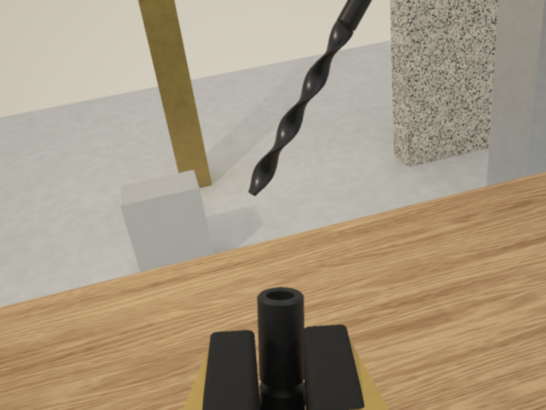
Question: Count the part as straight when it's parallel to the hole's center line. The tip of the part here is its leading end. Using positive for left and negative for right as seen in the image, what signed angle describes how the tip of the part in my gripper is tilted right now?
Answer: 30°

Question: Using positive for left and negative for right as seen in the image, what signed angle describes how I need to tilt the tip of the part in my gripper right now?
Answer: -30°

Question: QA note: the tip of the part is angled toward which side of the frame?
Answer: Left

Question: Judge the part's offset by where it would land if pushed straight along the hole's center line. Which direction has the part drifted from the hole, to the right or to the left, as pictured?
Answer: It has drifted to the left.

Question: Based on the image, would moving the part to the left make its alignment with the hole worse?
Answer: Yes

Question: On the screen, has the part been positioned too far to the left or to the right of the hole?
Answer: It has been positioned too far to the left.

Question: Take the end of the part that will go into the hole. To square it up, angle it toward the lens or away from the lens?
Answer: Away from the lens

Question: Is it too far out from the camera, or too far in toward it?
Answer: Too far out from the camera, 2.1 mm.
